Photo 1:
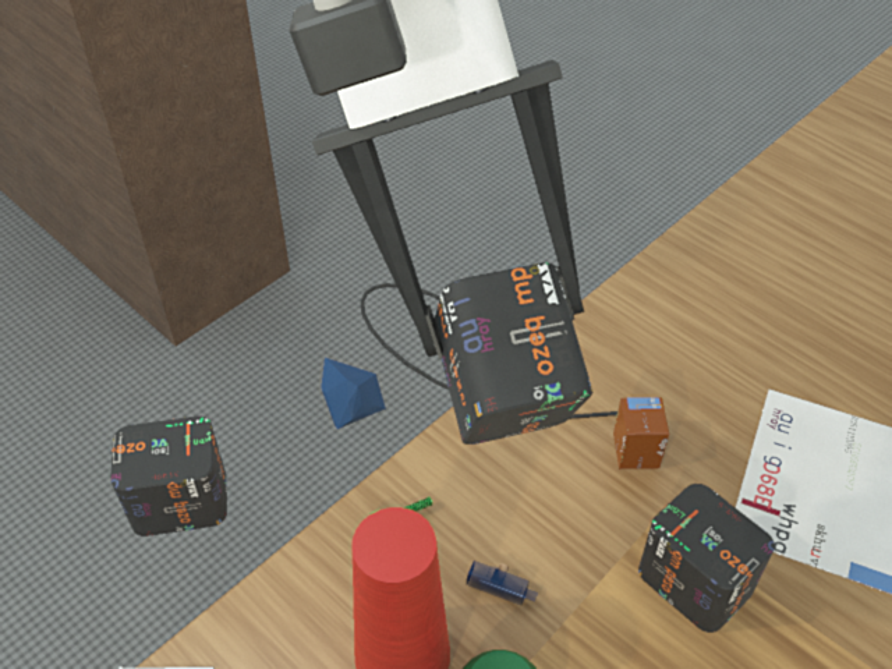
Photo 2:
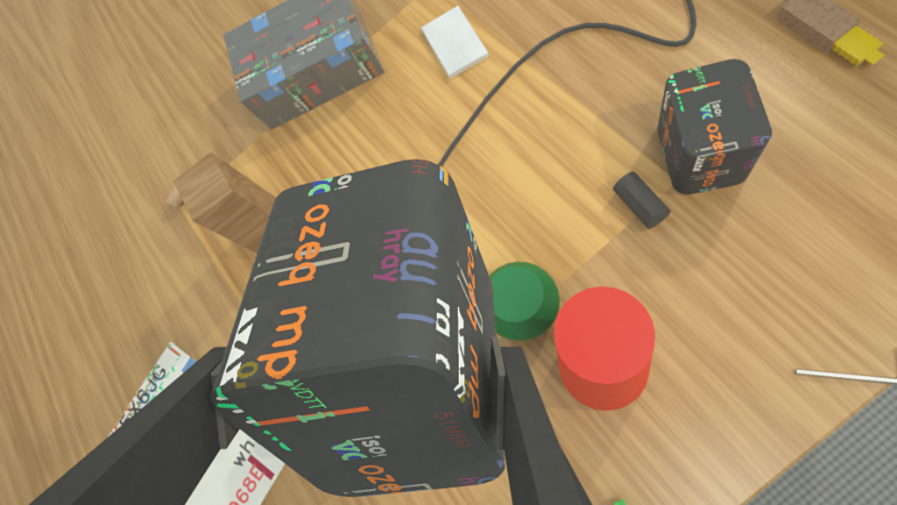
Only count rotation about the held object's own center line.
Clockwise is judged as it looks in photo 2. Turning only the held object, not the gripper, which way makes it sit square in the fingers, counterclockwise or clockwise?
Clockwise
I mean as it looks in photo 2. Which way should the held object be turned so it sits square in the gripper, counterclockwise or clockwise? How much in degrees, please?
Clockwise, 16°
